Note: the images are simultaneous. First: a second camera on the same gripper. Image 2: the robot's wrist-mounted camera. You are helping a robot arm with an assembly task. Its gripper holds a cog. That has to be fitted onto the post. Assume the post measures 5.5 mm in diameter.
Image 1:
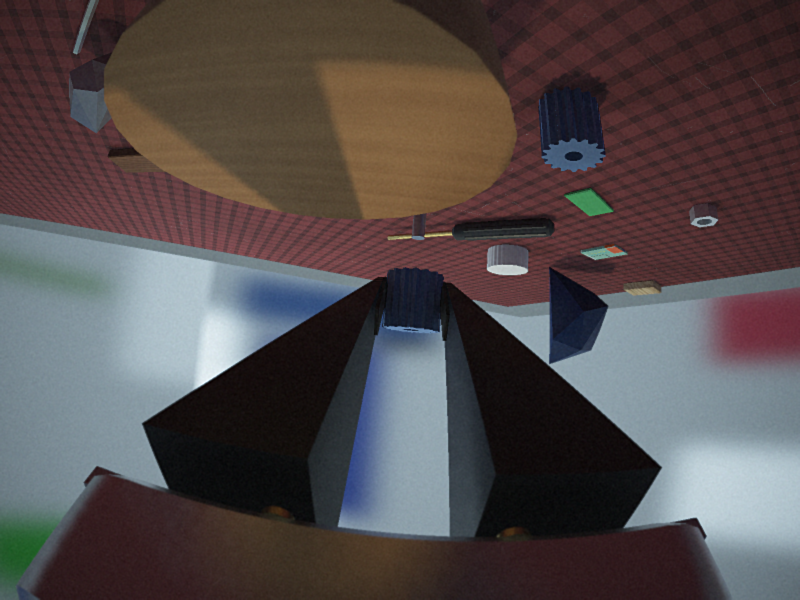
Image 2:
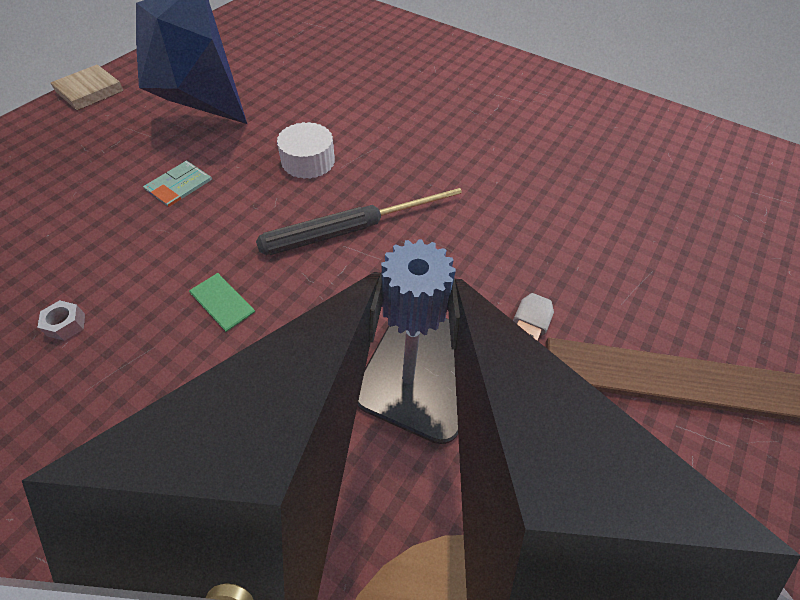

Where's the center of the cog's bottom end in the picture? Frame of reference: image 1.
(415, 274)
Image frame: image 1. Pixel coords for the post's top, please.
(418, 237)
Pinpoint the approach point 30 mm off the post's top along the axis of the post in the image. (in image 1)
(411, 307)
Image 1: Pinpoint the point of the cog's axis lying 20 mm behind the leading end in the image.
(411, 322)
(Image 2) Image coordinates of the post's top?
(413, 330)
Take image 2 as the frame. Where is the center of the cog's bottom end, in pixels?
(414, 308)
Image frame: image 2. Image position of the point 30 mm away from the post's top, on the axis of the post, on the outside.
(417, 283)
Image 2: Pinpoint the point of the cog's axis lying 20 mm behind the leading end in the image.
(417, 273)
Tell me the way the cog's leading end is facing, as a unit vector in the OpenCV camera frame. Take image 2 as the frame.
[-0.03, 0.58, 0.82]
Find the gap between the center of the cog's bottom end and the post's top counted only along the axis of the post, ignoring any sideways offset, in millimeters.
16.2 mm
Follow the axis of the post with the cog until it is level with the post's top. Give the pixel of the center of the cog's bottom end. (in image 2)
(412, 331)
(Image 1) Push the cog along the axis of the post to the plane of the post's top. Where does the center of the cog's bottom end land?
(418, 237)
